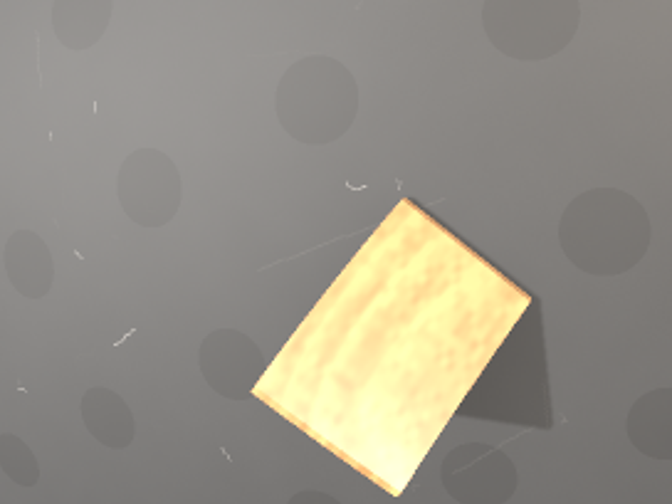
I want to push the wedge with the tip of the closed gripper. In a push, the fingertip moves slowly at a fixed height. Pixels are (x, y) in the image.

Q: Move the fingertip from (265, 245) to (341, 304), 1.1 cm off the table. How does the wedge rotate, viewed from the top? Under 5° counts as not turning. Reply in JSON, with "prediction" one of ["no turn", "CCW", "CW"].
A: {"prediction": "no turn"}
